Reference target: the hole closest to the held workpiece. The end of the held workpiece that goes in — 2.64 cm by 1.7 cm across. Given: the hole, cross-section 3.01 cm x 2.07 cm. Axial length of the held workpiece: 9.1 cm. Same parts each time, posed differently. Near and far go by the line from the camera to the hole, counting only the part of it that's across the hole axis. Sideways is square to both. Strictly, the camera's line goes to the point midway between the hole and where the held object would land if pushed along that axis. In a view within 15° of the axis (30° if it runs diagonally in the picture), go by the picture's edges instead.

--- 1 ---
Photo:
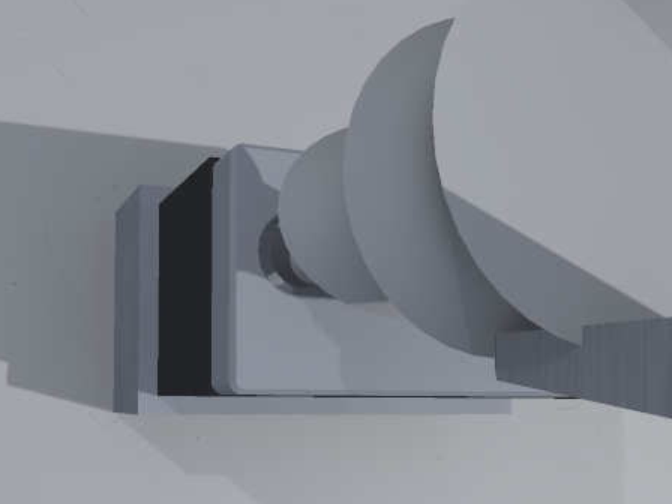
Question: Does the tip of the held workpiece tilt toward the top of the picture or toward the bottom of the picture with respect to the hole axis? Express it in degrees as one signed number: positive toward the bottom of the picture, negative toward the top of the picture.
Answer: 0
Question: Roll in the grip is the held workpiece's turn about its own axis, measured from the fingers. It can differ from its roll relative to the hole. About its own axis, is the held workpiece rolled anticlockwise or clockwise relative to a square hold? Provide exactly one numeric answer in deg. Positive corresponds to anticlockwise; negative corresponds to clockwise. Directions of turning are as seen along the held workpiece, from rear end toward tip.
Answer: 0
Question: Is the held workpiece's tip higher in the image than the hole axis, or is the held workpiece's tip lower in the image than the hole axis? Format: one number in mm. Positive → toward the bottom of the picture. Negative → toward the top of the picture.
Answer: +0.4
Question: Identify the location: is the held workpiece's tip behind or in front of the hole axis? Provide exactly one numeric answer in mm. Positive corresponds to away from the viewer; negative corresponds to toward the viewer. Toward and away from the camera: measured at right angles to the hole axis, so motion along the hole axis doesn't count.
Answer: -0.4
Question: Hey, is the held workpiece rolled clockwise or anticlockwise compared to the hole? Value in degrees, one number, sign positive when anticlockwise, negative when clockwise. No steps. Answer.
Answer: 0

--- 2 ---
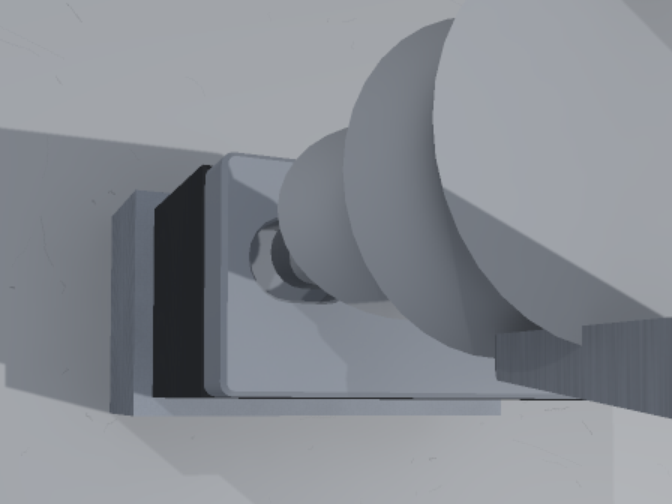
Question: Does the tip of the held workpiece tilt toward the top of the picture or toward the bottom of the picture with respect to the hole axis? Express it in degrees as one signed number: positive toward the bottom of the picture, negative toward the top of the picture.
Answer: 0
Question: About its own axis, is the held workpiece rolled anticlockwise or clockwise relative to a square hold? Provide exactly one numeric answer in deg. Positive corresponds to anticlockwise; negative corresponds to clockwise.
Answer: 0
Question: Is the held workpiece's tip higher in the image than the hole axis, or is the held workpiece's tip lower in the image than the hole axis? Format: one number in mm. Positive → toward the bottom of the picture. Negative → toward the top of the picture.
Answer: 0.0
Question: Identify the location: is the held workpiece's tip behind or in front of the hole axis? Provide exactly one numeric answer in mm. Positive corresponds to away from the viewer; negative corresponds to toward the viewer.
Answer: 0.0
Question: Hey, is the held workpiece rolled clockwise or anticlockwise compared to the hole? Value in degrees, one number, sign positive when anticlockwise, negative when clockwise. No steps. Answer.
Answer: 0

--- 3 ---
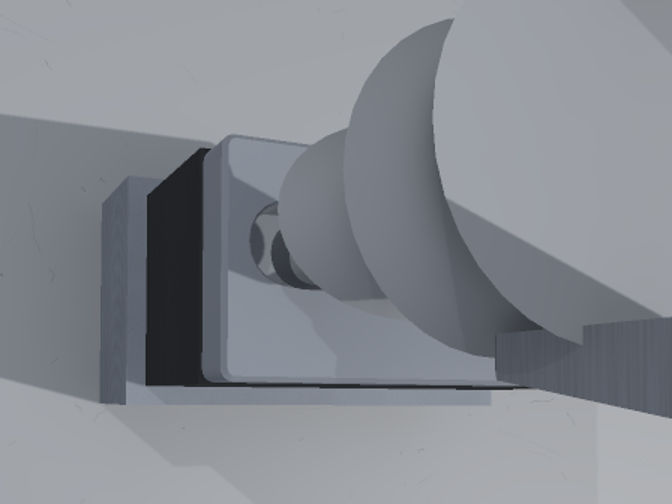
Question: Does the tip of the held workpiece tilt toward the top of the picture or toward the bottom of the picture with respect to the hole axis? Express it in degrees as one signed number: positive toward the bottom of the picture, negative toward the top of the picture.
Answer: +1
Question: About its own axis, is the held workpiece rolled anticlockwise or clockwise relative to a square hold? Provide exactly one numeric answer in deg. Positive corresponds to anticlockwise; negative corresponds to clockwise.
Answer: 0
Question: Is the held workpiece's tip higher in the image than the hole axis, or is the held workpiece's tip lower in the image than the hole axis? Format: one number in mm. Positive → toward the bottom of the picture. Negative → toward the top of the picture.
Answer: +3.9
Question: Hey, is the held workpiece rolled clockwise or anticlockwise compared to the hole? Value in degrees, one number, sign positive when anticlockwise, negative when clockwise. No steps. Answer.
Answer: 0

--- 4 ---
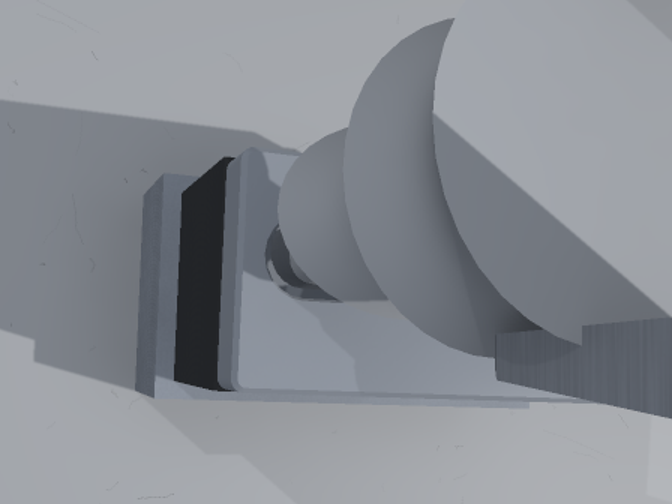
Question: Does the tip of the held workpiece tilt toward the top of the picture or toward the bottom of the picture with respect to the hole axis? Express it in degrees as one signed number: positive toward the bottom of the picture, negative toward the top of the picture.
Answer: +3
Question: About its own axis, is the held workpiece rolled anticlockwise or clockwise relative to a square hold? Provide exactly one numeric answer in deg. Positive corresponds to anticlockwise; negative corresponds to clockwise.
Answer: 0
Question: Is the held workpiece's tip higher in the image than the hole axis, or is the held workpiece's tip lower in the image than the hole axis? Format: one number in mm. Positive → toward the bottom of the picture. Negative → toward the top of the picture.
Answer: -0.9
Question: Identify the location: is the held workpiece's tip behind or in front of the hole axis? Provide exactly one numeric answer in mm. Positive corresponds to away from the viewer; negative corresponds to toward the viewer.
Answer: -3.2
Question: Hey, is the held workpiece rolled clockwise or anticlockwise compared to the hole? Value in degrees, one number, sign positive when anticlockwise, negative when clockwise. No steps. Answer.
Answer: +1
